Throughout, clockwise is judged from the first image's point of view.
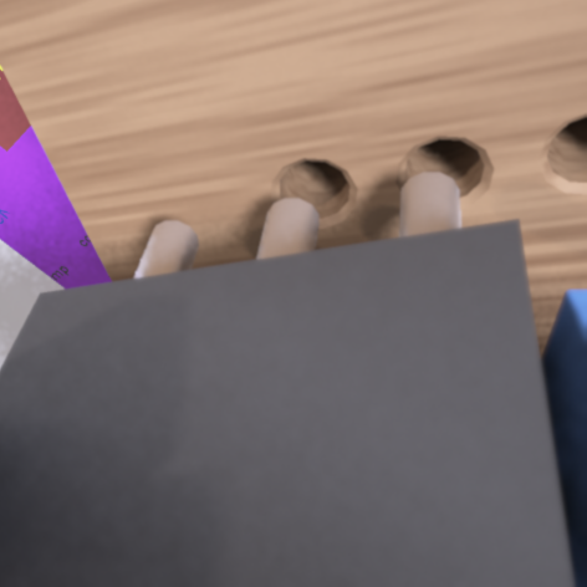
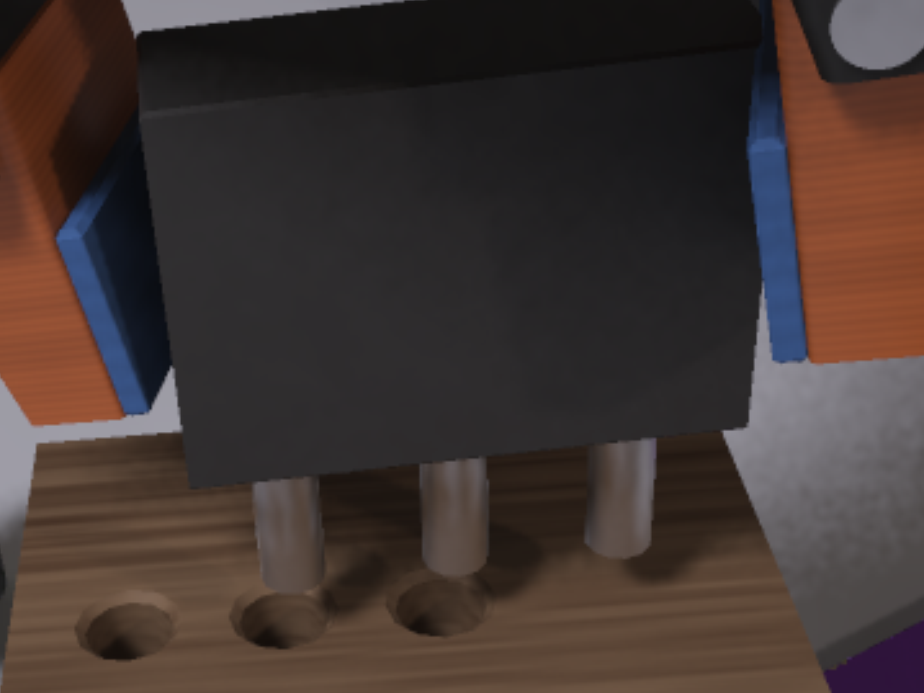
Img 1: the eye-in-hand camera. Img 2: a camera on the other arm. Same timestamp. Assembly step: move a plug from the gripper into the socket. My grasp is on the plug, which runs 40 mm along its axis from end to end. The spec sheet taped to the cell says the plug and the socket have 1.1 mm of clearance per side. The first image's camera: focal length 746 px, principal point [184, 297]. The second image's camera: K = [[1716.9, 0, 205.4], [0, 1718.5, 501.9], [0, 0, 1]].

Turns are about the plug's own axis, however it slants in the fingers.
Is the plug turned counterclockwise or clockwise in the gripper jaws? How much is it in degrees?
counterclockwise, 19 degrees
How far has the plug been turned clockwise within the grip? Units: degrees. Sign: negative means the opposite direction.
-19
